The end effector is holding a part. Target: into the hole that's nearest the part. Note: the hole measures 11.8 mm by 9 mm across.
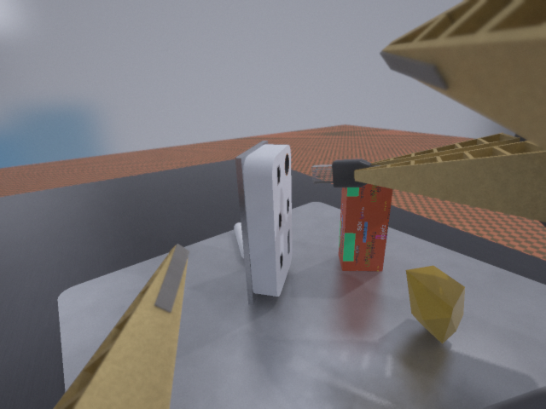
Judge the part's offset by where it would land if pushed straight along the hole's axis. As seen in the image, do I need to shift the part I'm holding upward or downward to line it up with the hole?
downward
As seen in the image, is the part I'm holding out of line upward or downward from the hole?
upward
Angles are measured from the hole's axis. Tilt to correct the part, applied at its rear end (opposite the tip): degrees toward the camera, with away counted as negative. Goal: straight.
-12.0°
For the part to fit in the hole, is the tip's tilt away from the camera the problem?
Yes
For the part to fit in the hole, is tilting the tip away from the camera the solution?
No
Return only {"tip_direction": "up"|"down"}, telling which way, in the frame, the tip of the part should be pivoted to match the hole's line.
{"tip_direction": "up"}
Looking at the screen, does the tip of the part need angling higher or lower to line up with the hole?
Higher
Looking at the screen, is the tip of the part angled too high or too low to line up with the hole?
Too low
